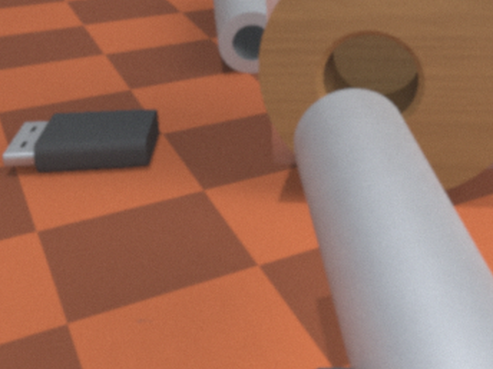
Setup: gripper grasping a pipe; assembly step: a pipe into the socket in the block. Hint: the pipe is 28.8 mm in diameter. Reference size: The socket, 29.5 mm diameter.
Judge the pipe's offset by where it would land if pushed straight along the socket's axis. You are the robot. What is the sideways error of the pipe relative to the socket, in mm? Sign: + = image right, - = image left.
-1.3 mm
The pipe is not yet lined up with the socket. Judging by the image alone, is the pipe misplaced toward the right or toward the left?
Toward the left
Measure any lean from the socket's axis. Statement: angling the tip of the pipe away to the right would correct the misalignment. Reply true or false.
true
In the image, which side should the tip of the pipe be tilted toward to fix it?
Right
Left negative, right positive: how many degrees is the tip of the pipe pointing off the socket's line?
-16°
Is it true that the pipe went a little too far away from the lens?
No
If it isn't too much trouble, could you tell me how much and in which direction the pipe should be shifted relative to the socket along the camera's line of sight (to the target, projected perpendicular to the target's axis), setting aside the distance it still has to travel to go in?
1.2 mm away from the camera
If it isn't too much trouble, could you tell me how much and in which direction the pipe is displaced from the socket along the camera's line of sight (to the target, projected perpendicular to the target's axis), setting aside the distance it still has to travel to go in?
1.2 mm toward the camera
